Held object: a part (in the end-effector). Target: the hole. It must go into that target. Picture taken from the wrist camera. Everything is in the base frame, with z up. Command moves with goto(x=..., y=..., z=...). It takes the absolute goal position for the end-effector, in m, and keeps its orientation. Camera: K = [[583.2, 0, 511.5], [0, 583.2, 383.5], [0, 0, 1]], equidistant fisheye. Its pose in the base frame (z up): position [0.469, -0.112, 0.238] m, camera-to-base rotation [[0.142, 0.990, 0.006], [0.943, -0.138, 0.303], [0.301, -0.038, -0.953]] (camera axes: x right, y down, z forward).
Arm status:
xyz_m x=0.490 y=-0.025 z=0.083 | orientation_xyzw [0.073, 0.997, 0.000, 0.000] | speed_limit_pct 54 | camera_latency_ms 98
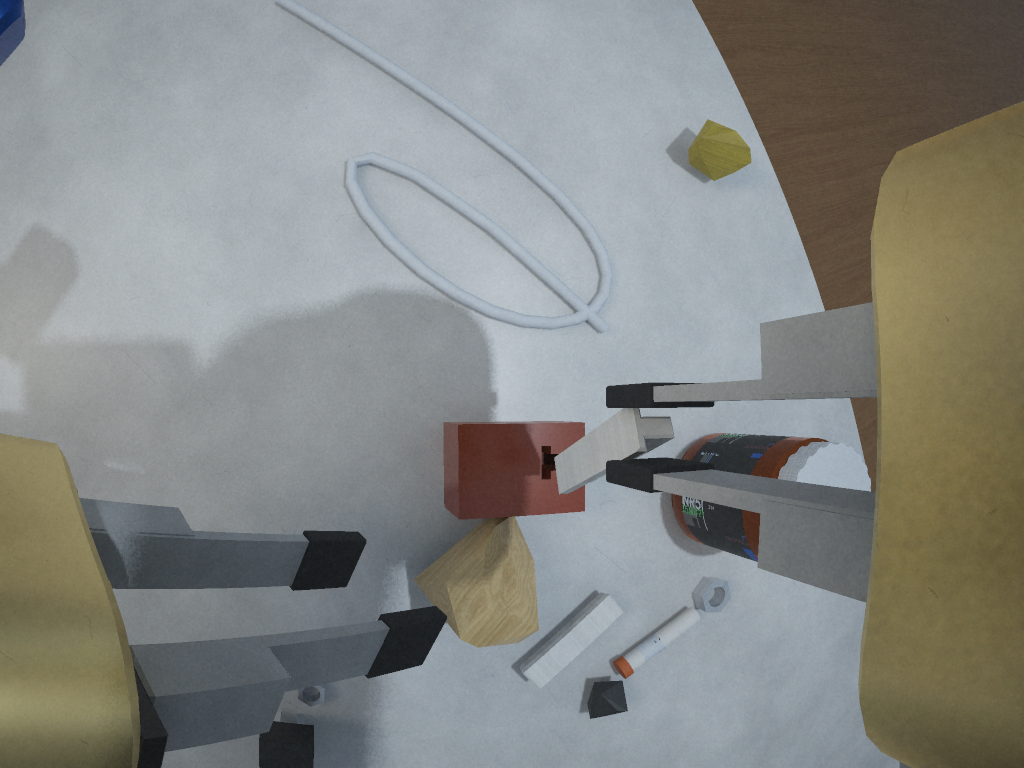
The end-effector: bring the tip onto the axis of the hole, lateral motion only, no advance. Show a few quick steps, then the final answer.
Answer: Now at x=0.490 y=-0.025 z=0.083
Move by x=0.000 y=0.009 z=0.000
x: 0.490 + 0.000 = 0.490
y: -0.025 + 0.009 = -0.016
z: 0.083 + 0.000 = 0.083
Answer: goto(x=0.490, y=-0.016, z=0.083)

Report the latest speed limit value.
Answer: 54%

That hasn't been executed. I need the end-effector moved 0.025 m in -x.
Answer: goto(x=0.465, y=-0.025, z=0.083)
